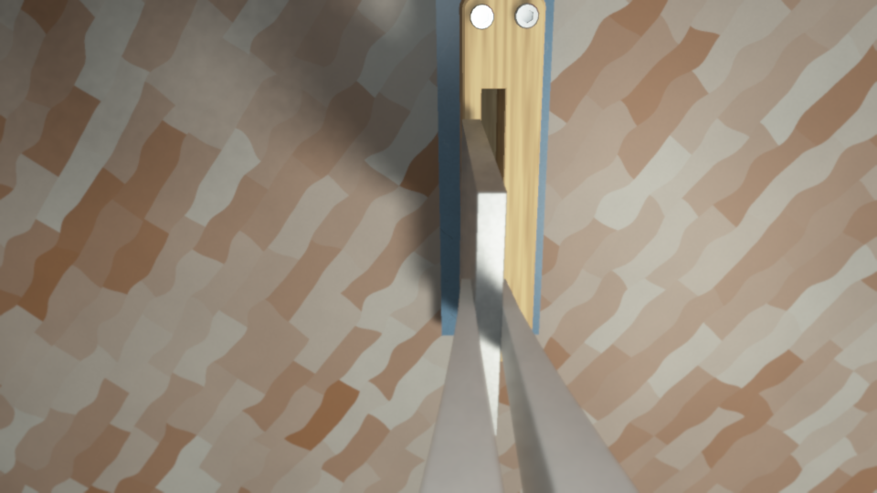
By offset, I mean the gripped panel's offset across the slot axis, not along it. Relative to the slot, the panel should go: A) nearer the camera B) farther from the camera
A
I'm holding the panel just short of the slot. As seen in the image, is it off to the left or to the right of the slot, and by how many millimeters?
To the left, 9 mm
